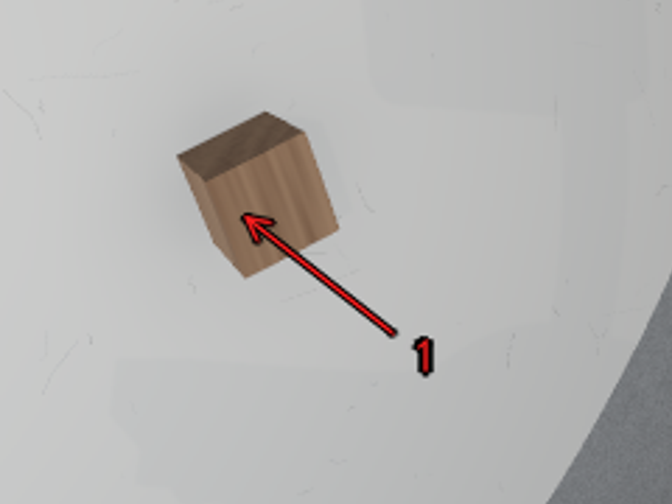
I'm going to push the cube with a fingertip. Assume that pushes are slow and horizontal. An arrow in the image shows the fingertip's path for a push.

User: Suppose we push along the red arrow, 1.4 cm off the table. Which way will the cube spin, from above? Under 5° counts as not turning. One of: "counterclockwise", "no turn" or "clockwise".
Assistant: clockwise
